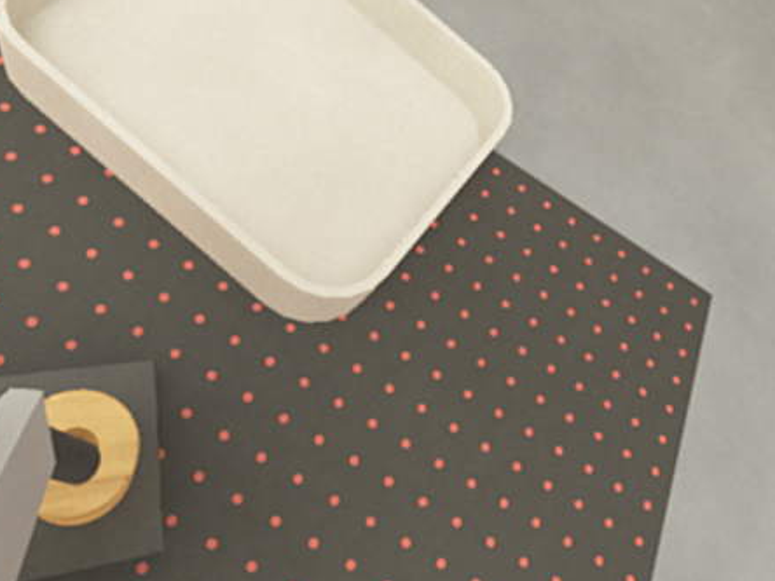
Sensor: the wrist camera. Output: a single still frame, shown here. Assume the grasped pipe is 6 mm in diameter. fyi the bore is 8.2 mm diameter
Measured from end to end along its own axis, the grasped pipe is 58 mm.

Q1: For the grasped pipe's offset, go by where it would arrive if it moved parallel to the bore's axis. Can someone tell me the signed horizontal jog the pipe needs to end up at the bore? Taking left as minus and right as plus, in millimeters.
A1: -2.6 mm
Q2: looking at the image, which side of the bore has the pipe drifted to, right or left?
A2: right
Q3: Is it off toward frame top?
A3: No
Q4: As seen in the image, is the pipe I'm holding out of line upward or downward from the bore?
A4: downward
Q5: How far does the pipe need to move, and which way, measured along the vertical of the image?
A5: 4.6 mm toward the top
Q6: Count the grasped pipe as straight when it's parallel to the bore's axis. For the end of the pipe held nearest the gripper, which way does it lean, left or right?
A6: left
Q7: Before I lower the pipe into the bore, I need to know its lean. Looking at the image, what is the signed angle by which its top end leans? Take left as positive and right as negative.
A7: 21°
